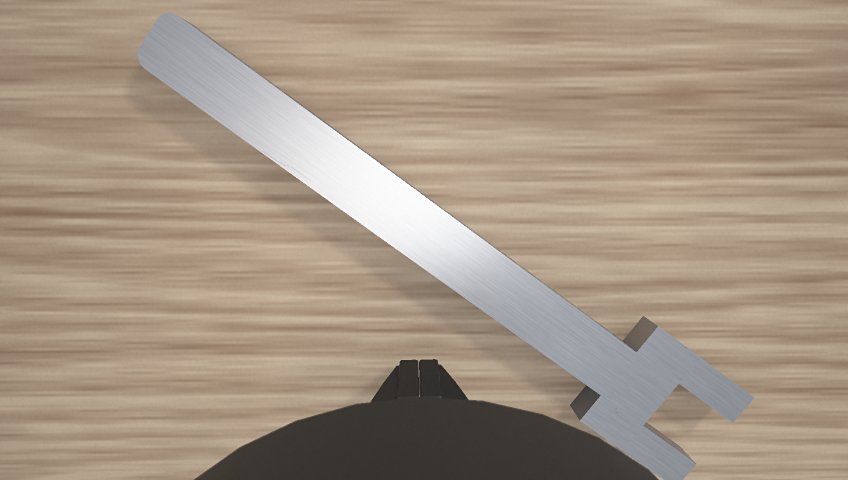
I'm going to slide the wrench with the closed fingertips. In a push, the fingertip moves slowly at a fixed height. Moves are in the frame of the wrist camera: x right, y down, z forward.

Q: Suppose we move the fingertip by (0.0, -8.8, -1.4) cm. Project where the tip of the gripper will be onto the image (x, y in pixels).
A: (419, 81)

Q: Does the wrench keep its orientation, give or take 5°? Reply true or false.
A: false
